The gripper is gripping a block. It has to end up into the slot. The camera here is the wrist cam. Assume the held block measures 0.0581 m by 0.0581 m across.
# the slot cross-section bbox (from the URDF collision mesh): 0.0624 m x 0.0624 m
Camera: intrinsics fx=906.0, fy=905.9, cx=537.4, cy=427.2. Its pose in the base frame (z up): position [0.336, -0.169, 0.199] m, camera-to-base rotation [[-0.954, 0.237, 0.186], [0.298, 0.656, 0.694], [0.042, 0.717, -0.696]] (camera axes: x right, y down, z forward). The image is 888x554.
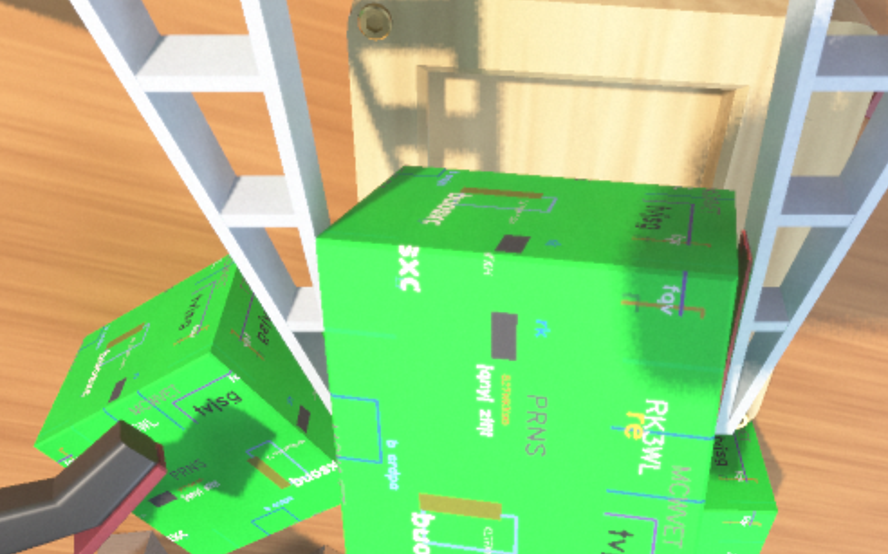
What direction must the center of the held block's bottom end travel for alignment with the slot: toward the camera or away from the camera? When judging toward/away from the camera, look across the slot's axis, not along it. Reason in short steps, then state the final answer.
Leading end at (559,329), slot at (568,220)
Gap along the axis ≈ 40.2 mm
Pushed straight in, it lands at (548,212)
Its miss has a component of 9.3 px toward the camera
Scale that way ≈ 3.87 px/mm
Offset = 9.3 / 3.87 = 2.4 mm
Answer: away

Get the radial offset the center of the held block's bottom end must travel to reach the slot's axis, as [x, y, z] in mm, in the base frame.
[-3.6, 3.1, 0.0]

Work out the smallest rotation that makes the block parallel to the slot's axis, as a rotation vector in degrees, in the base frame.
[-19, -7, 0]

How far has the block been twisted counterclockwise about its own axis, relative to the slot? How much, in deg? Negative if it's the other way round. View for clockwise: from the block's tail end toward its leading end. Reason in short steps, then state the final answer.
Across its leading end, its midline runs from (415,315) to (710,344)
Matched to the slot, that would run from (415,305) to (708,354)
So it's rolled about 4° counterclockwise
Answer: 4

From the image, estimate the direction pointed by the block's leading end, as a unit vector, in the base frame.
[-0.13, 0.32, -0.94]

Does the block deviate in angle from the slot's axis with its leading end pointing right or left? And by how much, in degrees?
11 deg right

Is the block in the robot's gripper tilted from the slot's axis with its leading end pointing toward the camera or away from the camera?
away

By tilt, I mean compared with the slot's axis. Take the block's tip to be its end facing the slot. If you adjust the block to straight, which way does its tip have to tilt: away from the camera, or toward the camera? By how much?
Toward the camera, 17 degrees

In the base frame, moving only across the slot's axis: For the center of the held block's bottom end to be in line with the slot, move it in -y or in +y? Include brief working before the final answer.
Move right ≈ 4.1 mm, along [-0.98, 0.20, 0.00]
Move away from the camera ≈ 2.4 mm, along [0.20, 0.98, 0.00]
y: 4.1 × 0.2 + 2.4 × 0.98 = 3.2 mm
Answer: +y
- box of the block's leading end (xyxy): [409, 167, 731, 472]
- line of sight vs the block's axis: 25 deg
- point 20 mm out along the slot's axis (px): (574,273)
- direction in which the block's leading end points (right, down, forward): [0.18, -0.49, 0.85]
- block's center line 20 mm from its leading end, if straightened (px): (566,402)
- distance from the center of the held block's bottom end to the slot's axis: 4.7 mm
